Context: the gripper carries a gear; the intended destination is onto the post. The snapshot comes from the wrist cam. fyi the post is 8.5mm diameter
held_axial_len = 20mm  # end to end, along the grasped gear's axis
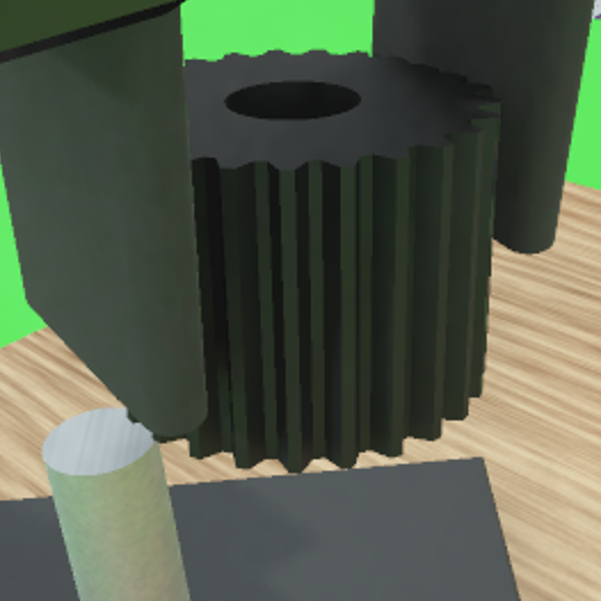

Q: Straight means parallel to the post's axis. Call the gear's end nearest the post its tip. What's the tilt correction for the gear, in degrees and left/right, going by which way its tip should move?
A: 5° right

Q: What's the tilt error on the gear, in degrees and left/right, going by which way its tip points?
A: 5° left

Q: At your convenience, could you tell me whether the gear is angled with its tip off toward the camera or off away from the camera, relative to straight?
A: Toward

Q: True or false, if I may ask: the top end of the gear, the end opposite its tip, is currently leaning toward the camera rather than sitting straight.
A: False

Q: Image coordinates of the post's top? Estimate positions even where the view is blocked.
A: (99, 440)

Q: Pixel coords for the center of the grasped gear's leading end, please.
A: (299, 366)

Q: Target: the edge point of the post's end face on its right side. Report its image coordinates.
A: (156, 429)

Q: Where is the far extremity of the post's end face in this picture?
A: (98, 408)

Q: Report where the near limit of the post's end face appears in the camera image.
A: (100, 474)

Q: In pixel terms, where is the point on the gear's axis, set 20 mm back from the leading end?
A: (292, 100)

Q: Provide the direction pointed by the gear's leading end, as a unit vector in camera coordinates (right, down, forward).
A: [0.02, 0.89, 0.45]

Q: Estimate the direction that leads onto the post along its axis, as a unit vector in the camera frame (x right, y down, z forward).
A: [0.10, 0.87, 0.49]

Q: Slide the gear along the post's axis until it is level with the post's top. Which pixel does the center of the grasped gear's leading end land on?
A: (304, 407)
